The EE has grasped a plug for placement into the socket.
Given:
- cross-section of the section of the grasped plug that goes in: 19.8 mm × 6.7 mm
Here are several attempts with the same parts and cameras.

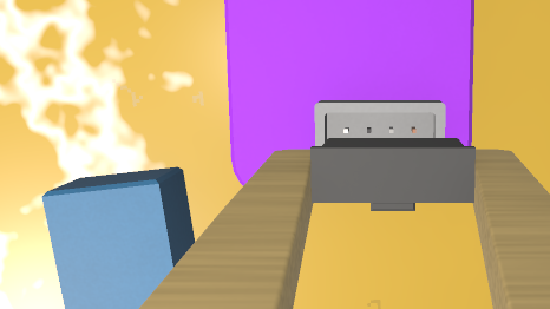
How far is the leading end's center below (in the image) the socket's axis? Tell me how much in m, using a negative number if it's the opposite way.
0.0014
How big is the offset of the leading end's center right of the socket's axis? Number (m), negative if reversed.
0.0020
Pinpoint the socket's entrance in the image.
(380, 132)
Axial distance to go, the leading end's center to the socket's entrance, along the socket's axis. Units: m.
Can't tell exactly from nearly end-on: about 0.0170 to 0.0320 m. A side view would help.

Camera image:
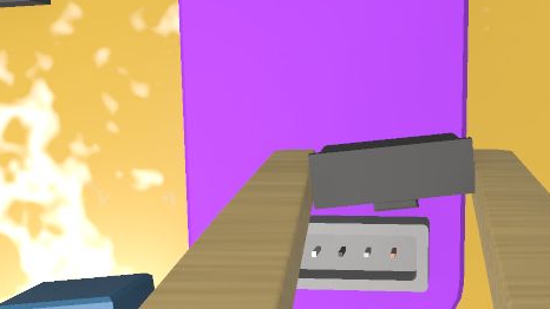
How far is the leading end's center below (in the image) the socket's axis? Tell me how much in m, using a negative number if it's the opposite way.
-0.0156
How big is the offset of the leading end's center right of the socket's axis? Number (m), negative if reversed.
0.0064
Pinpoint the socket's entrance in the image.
(352, 257)
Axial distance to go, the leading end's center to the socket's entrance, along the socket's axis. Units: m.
0.0032 m

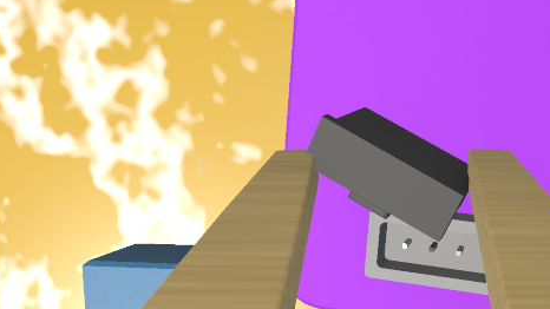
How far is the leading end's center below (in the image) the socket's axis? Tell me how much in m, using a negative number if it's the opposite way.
-0.0147
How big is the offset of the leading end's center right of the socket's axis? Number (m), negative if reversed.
-0.0048
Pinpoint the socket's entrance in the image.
(443, 253)
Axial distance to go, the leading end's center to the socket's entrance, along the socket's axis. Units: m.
Can't tell exactly from nearly end-on: about 0.0000 to 0.0060 m. A side view would help.

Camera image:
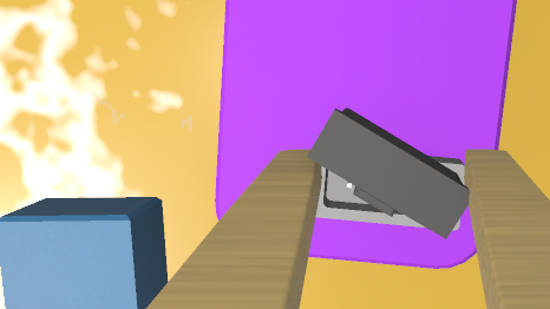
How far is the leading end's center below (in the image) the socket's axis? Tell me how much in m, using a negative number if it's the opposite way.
-0.0059
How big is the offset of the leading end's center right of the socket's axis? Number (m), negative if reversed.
0.0005
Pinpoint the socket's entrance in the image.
(388, 191)
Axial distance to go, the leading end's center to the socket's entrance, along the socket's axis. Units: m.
Can't tell exactly from nearly end-on: about 0.0000 to 0.0110 m. A side view would help.

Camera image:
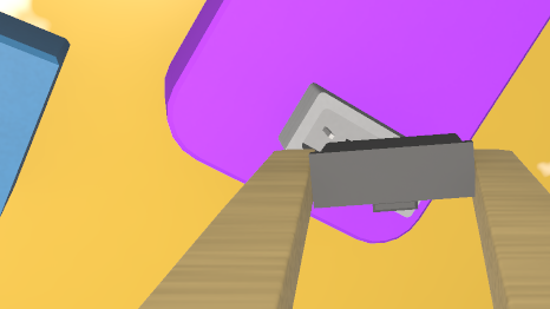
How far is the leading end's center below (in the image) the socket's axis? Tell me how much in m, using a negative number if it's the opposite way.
-0.0010
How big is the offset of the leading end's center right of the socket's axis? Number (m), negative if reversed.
0.0026
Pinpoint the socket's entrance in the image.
(367, 158)
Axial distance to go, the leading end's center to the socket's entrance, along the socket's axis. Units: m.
0.0048 m

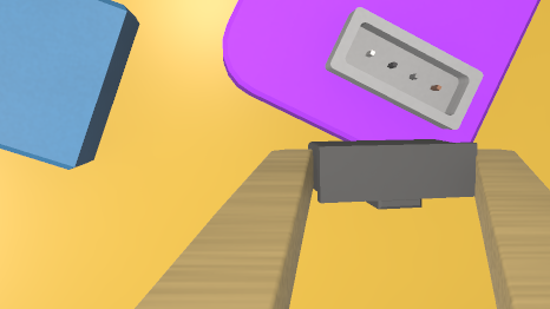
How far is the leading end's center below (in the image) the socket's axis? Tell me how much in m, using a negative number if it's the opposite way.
0.0143
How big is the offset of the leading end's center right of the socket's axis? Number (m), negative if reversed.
-0.0079
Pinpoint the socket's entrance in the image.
(408, 69)
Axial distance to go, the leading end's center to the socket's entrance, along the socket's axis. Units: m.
Can't tell exactly from nearly end-on: about 0.0030 to 0.0160 m. A side view would help.

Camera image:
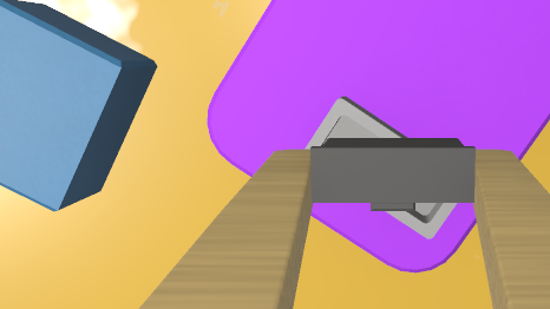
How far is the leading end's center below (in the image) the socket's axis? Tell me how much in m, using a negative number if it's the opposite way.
-0.0018
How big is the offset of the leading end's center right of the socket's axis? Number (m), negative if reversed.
0.0011
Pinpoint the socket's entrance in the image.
(385, 169)
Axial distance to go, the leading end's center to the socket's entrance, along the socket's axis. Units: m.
Can't tell exactly from nearly end-on: about 0.0000 to 0.0060 m. A side view would help.

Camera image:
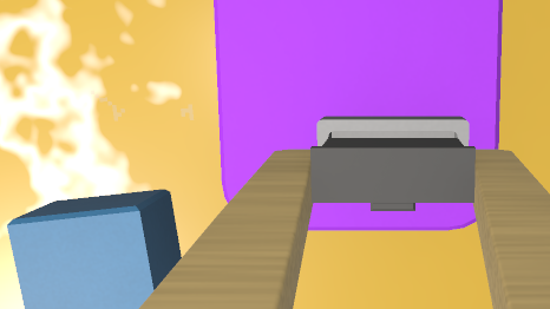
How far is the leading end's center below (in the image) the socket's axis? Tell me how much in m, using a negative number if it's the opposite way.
0.0000
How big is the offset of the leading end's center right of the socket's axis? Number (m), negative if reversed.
0.0000
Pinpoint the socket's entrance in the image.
(393, 153)
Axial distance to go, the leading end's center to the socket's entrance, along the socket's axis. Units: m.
Can't tell exactly from nearly end-on: about 0.0000 to 0.0120 m. A side view would help.
